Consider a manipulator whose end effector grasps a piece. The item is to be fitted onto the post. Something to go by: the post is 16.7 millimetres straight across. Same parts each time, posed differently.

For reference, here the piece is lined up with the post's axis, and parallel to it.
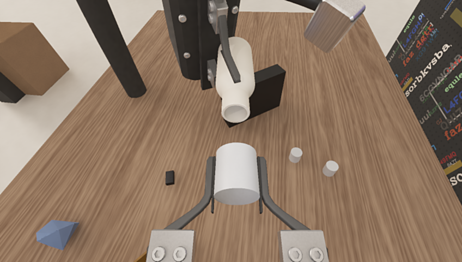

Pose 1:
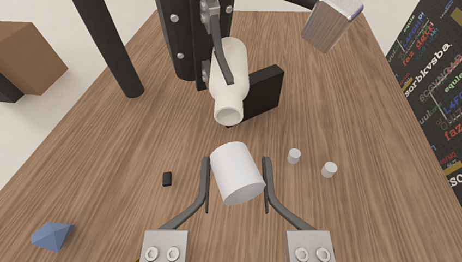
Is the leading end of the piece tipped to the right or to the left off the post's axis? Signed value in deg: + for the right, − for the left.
-21

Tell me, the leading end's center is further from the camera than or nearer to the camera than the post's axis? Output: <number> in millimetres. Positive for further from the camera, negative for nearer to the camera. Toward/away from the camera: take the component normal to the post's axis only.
1.7

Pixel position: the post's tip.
[228, 116]

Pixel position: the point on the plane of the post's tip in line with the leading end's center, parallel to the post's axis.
[228, 118]

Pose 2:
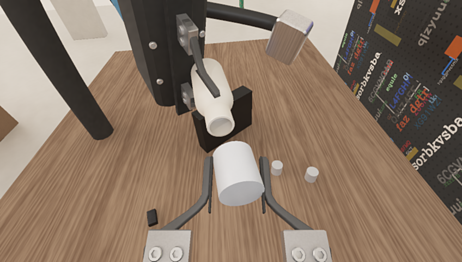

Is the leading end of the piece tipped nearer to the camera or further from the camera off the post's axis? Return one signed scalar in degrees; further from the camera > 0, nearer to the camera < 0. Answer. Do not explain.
0

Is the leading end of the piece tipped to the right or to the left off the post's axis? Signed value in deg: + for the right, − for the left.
1

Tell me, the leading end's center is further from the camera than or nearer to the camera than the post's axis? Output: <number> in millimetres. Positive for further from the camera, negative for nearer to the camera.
-1.6

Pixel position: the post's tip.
[221, 126]

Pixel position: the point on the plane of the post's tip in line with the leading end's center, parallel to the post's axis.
[223, 124]

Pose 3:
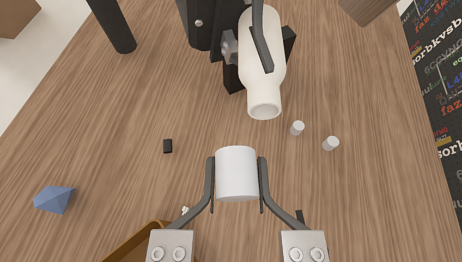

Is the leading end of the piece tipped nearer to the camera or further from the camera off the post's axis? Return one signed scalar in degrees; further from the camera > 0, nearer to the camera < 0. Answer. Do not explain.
-1

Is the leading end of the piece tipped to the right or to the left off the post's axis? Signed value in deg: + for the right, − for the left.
-4

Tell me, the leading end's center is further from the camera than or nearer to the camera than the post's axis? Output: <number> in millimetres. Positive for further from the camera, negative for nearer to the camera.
9.3

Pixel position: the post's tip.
[264, 111]

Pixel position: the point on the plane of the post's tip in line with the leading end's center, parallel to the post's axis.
[235, 122]

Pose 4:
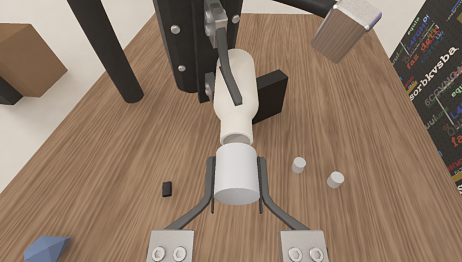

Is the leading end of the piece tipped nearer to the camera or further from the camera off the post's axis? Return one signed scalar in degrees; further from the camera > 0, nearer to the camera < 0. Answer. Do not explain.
0

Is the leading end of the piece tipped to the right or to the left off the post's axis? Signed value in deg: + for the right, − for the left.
0

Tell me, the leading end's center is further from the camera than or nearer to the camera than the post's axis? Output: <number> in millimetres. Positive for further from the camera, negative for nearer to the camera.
3.8

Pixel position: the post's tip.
[236, 141]

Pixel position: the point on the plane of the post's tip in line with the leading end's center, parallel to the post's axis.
[236, 146]

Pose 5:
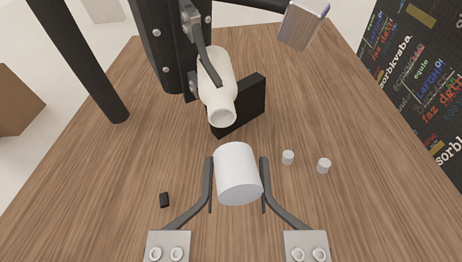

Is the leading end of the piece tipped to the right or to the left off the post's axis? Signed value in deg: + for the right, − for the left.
-1

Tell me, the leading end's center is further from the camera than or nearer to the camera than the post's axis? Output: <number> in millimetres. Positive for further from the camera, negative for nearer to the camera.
1.8

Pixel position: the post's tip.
[222, 118]

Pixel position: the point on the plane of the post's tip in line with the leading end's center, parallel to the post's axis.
[226, 119]

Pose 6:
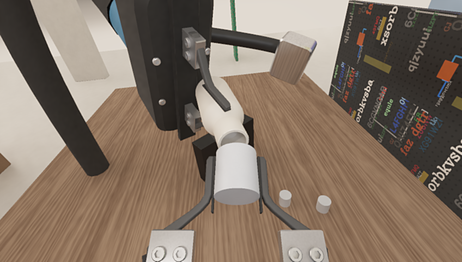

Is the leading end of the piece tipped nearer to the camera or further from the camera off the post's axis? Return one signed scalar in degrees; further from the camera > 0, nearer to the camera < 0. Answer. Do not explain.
-13

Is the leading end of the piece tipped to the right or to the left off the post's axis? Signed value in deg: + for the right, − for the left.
18

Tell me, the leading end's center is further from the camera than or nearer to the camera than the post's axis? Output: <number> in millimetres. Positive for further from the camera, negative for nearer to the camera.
3.1

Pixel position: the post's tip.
[233, 142]

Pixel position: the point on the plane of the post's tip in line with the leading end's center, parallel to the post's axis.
[233, 147]

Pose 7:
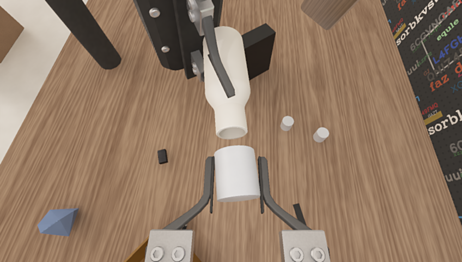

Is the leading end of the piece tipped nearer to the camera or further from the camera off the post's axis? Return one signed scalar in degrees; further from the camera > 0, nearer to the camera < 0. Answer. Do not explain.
0

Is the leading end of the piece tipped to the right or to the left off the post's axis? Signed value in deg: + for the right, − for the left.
0

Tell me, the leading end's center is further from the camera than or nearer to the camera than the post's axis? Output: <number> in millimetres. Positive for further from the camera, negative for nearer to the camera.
0.0

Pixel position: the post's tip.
[231, 133]

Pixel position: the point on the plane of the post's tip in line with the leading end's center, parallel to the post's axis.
[232, 133]
